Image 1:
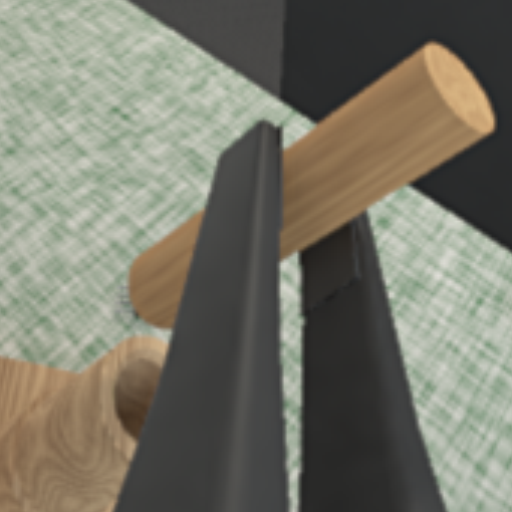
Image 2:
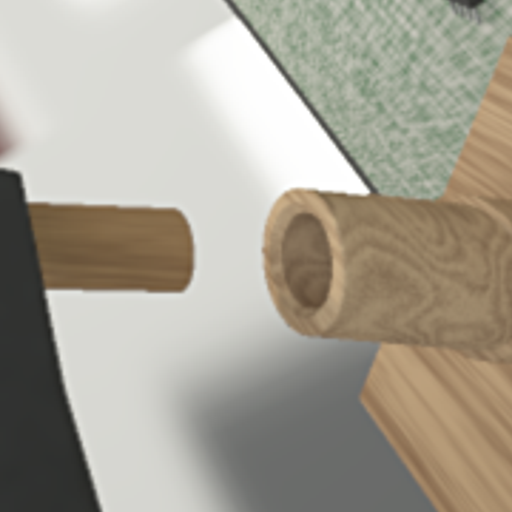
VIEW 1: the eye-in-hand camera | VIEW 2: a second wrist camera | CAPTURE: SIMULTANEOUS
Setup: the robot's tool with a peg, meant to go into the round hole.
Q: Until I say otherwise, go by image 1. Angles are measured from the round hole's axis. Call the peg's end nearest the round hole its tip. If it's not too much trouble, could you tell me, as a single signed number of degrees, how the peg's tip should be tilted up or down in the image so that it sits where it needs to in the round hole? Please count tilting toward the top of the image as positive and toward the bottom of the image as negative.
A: -3°

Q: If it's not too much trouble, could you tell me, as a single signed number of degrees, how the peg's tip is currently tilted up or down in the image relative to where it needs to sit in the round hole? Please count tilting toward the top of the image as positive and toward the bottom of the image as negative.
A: +3°

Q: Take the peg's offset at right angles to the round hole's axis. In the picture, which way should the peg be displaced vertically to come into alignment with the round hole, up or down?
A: Down

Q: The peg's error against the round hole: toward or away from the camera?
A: Away

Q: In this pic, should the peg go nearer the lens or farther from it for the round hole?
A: Nearer

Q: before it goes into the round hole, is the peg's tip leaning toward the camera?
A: no

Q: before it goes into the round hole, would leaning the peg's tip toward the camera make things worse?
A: no
